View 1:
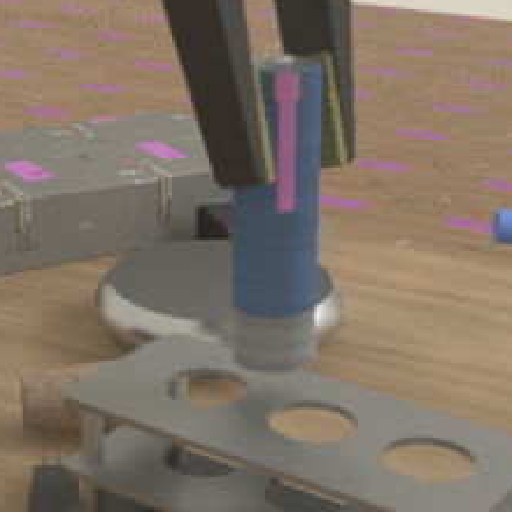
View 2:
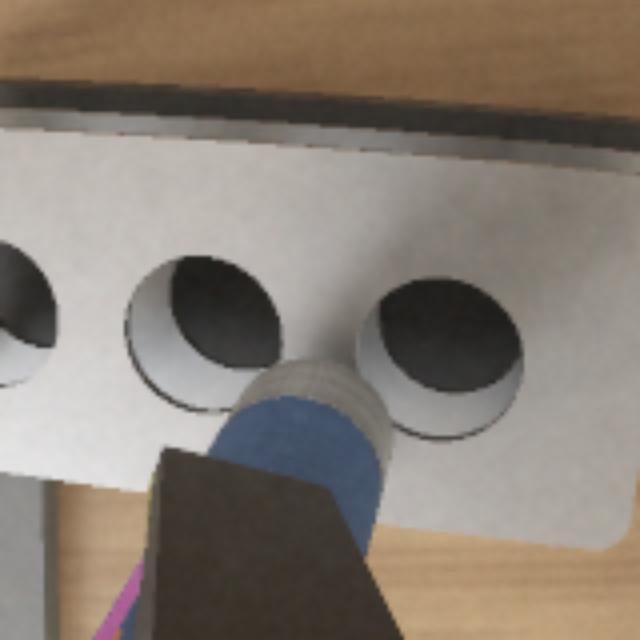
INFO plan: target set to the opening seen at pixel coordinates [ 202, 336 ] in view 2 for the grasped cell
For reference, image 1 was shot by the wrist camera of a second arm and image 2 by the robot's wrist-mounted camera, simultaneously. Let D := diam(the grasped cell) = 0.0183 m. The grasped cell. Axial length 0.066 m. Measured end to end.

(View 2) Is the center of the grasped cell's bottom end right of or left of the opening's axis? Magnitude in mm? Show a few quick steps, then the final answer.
Leading end at (312, 435), opening at (202, 336)
Gap along the axis ≈ 7.7 mm
Pushed straight in, it lands at (325, 413)
Its miss has a component of 125.0 px right
Scale that way ≈ 8.36 px/mm
Offset = 125.0 / 8.36 = 15.0 mm
Answer: Right, 15.0 mm
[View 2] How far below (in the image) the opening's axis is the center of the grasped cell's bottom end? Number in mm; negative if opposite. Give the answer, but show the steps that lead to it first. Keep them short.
Leading end at (312, 435), opening at (202, 336)
Gap along the axis ≈ 7.7 mm
Pushed straight in, it lands at (325, 413)
Its miss has a component of 65.7 px down in the image
Scale that way ≈ 8.15 px/mm
Offset = 65.7 / 8.15 = 8.1 mm
Answer: 8.1
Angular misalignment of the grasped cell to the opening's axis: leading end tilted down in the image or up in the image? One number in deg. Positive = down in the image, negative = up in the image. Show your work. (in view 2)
Leading end at (312, 435)
10 mm back along its center line: (298, 469)
If it were straight, that would be at (293, 467)
The difference has a component of 1.3 px down in the image
At about 8.89 px/mm, that's 1.3 / 8.89 = 0.1 mm
Its rear end leans asin(0.1 / 10) = 1° that way, so its leading end points up in the image
Answer: -1
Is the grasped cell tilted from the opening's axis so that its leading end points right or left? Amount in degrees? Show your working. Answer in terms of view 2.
Leading end at (312, 435)
10 mm back along its center line: (298, 469)
If it were straight, that would be at (293, 467)
The difference has a component of 5.1 px right
At about 9.42 px/mm, that's 5.1 / 9.42 = 0.5 mm
Its rear end leans asin(0.5 / 10) = 3° that way, so its leading end points left
Answer: Left, 3°
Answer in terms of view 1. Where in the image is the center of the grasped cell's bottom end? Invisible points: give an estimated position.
(273, 358)
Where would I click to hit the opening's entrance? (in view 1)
(312, 420)
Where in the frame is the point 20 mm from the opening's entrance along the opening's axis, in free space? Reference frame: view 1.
(318, 336)
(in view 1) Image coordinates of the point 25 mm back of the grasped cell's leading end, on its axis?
(274, 251)
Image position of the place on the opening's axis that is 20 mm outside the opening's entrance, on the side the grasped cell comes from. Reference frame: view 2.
(149, 387)
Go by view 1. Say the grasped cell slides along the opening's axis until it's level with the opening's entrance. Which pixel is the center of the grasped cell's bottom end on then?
(271, 389)
